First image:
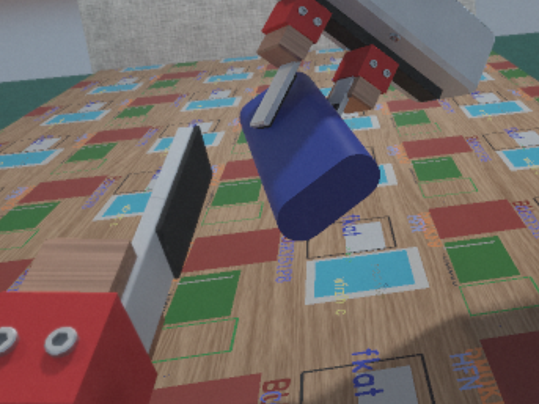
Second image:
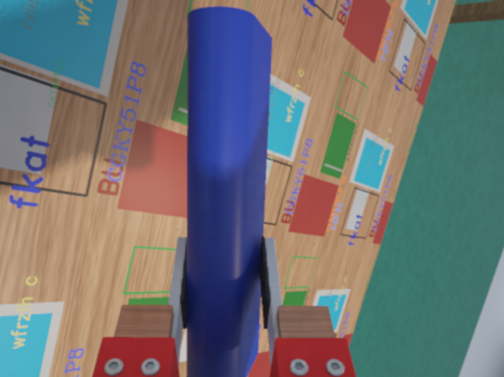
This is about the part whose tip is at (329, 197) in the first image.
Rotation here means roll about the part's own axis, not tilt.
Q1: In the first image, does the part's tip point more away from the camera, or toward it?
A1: toward
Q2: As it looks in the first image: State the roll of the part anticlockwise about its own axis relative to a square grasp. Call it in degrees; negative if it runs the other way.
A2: -17.4
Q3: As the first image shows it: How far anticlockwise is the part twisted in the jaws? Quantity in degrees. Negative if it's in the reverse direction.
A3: -17.4
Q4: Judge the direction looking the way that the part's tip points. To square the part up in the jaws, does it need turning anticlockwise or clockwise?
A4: clockwise
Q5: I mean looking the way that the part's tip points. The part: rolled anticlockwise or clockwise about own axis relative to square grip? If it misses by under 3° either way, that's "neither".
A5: anticlockwise
